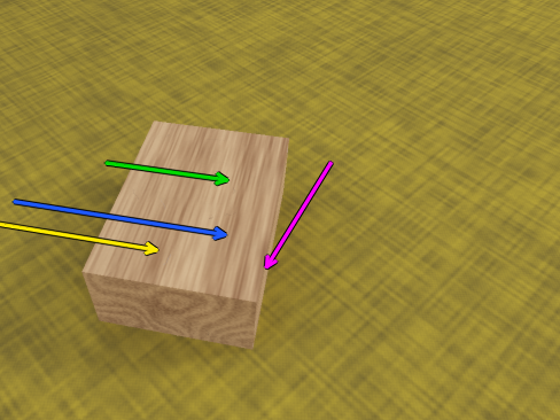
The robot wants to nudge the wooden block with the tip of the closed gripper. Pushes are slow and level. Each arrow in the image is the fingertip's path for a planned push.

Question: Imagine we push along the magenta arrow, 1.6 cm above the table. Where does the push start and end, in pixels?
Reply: From (330, 163) to (266, 266)

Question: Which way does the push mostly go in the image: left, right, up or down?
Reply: down

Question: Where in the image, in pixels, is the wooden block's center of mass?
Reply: (198, 225)

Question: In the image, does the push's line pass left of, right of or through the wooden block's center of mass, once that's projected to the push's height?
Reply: Right of it

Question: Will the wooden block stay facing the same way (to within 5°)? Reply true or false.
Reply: false
